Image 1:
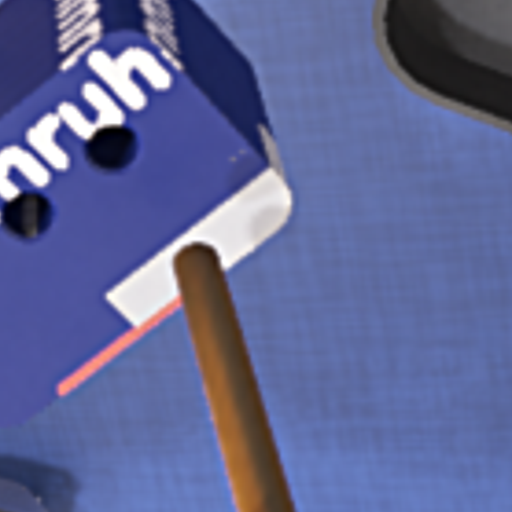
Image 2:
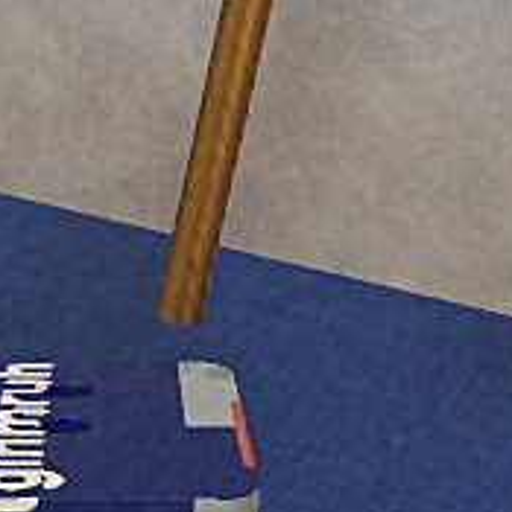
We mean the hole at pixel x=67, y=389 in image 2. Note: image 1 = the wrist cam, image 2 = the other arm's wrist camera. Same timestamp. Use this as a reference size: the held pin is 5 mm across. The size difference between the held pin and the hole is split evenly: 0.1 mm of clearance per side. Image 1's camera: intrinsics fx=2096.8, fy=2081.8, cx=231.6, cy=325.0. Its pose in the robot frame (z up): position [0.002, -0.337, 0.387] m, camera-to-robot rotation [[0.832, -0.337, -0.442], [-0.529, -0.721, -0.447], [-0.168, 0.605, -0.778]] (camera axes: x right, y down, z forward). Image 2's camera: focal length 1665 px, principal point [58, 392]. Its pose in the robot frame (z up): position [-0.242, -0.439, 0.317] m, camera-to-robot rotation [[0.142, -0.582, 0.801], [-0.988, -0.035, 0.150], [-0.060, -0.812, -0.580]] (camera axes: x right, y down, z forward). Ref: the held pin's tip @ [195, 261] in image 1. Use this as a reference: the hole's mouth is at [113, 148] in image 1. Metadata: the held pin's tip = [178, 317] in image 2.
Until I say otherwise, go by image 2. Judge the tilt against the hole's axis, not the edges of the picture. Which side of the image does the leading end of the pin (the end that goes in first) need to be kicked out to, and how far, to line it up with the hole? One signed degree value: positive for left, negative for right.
-10.4°
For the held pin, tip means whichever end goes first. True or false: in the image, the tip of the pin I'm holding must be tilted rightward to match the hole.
True
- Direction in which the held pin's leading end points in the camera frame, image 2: [-0.18, 0.92, 0.35]
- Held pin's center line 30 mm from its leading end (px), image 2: [238, 41]
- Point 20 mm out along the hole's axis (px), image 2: [67, 209]
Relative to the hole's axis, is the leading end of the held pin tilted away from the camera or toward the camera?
Away
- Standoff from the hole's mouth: 8.2 mm
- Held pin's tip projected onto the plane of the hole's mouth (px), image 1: [189, 225]
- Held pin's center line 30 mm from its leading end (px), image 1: [251, 458]
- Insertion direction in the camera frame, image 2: [0.00, 0.95, 0.31]
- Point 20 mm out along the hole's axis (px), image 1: [124, 236]
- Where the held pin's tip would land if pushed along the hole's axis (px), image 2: [176, 390]
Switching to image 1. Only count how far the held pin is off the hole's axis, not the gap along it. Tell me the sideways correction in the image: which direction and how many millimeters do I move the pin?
Left, 6.5 mm
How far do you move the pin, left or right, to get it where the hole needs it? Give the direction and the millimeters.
6.5 mm left
